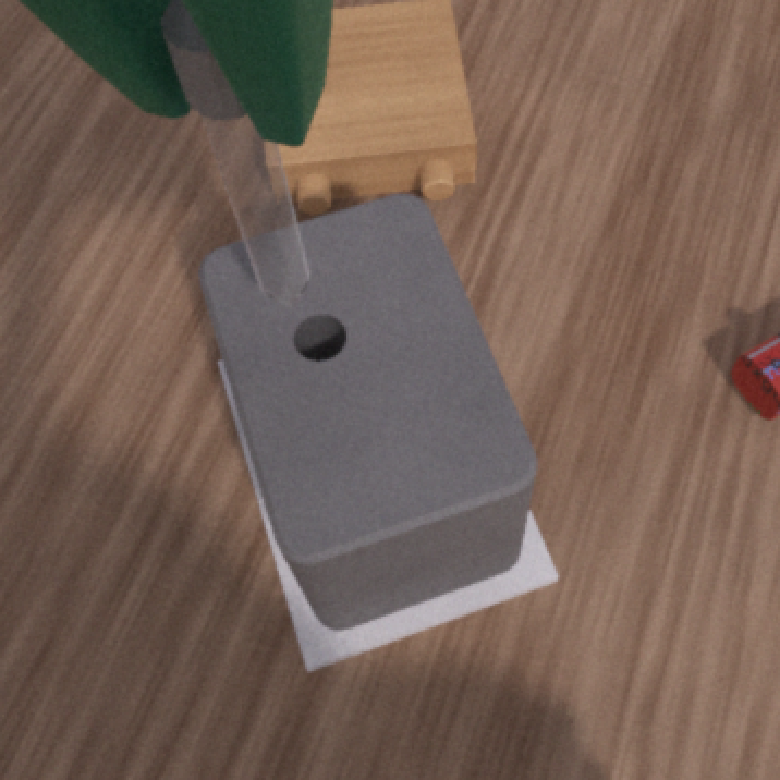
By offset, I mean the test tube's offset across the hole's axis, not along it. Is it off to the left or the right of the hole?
left
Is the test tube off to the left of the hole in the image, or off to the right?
It's off to the left.
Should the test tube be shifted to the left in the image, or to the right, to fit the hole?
It should be shifted to the right.
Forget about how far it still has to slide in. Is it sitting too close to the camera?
No
